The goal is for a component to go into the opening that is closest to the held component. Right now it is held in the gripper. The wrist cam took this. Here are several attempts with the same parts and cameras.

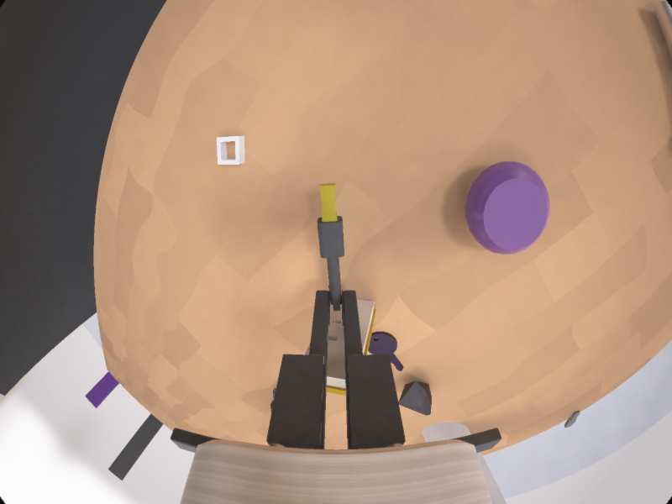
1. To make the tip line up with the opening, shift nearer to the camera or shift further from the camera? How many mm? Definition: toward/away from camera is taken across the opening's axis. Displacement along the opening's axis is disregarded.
3.1 mm nearer
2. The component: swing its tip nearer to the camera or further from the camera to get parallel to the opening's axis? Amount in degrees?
1° further
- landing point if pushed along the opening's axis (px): (337,318)

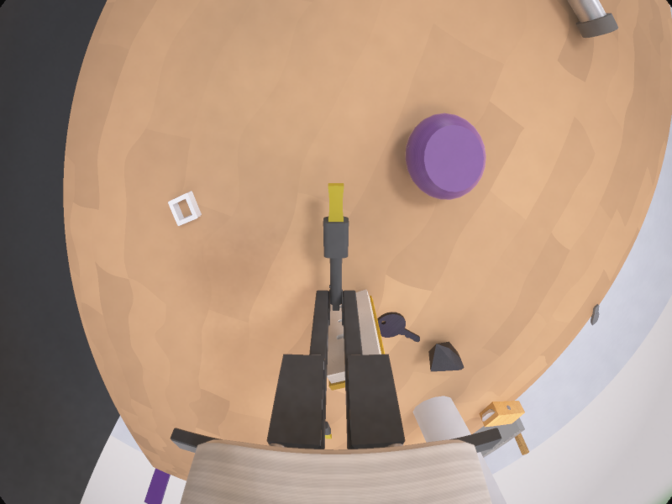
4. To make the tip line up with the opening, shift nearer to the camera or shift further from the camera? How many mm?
2.9 mm further
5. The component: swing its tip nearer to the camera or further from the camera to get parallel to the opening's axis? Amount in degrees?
6° nearer
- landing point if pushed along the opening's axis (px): (342,323)

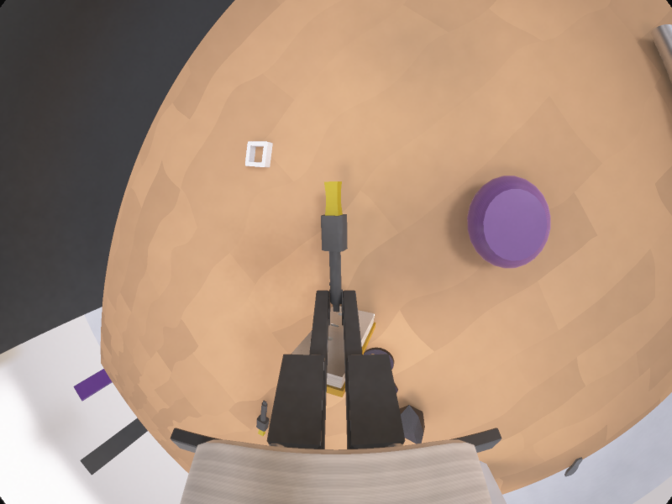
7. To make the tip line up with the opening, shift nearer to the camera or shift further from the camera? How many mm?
1.3 mm nearer
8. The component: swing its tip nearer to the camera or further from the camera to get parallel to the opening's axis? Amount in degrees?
2° further
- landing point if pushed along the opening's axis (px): (335,324)
